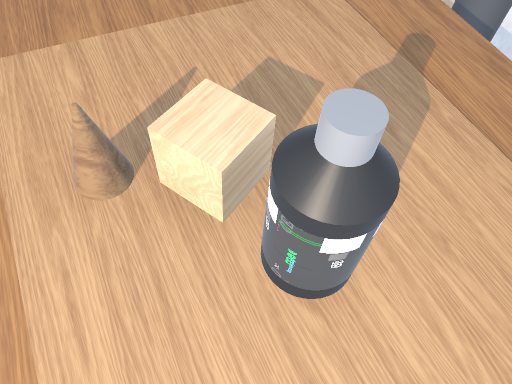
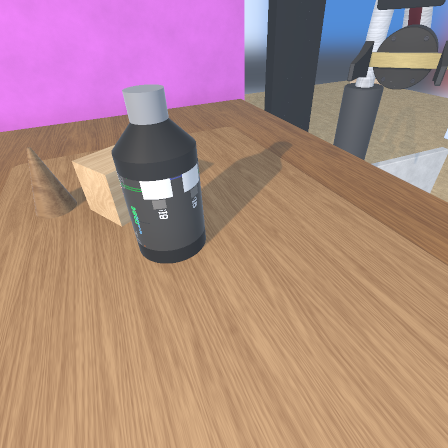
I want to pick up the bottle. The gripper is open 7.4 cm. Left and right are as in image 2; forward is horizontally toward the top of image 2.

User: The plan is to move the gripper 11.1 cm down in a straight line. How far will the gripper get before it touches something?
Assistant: About 8.6 cm
